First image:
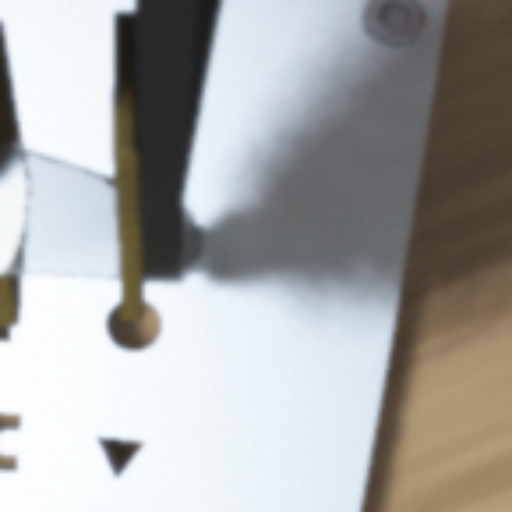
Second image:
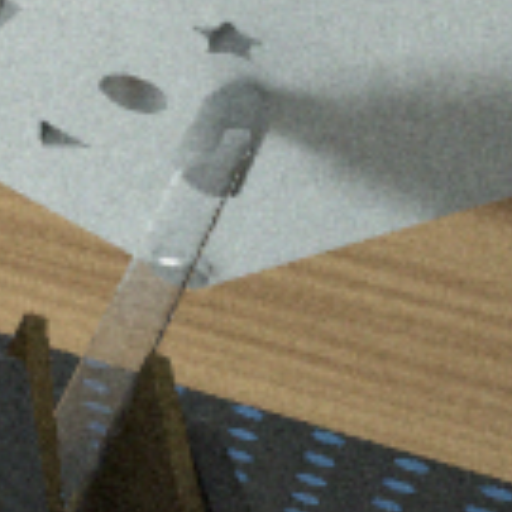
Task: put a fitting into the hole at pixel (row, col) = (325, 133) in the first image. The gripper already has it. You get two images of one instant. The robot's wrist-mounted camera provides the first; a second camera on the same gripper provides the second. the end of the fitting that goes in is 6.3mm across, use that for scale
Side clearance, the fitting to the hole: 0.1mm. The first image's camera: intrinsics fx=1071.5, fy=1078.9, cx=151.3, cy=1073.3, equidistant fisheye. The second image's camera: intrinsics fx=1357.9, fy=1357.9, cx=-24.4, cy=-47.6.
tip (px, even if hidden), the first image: (194, 249)
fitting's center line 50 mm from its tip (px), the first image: (12, 209)
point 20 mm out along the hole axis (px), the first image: (102, 327)
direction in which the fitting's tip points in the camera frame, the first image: [0.28, -0.61, 0.74]
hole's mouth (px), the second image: (133, 94)
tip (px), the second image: (242, 98)
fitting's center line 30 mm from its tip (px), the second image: (95, 401)
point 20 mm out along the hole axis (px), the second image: (66, 292)
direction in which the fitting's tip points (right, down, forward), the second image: [0.47, -0.70, 0.53]
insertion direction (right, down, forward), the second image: [0.35, -0.79, 0.51]
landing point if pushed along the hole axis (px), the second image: (244, 93)
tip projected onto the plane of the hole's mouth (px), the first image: (194, 249)
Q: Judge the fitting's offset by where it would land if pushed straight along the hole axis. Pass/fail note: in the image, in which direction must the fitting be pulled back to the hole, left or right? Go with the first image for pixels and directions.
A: Left
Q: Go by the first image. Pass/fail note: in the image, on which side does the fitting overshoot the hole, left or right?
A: Right
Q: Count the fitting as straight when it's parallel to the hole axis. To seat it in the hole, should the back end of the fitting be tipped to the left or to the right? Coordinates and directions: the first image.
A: right
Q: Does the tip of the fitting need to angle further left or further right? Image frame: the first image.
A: Further left
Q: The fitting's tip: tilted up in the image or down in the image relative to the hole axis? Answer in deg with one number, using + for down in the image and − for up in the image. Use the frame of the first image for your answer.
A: +1
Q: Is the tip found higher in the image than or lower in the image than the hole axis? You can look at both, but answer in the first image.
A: higher
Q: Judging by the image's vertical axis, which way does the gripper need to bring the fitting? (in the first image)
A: Down
